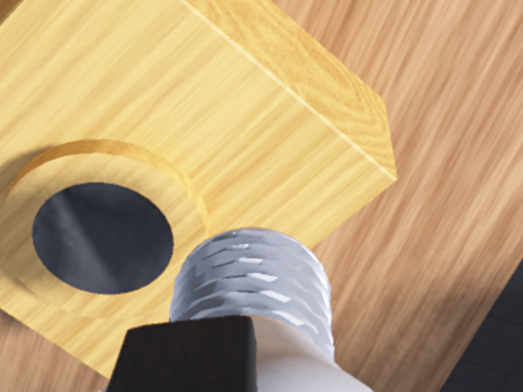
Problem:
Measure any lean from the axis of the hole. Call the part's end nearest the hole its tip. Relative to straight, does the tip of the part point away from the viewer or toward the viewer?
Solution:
away
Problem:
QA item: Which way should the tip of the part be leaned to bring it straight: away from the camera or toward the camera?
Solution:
The tip should be leaned 7° toward the camera.
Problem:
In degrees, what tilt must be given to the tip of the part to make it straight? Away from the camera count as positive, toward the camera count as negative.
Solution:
-7°
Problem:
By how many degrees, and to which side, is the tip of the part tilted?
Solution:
2° to the right
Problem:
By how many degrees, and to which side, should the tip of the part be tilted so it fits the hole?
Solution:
2° to the left
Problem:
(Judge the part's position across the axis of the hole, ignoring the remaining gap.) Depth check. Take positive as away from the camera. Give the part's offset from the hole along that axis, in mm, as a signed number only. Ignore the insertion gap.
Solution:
-13.2
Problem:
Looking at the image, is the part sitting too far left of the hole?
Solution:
No
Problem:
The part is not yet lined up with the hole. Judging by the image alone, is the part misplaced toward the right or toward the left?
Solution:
Toward the right
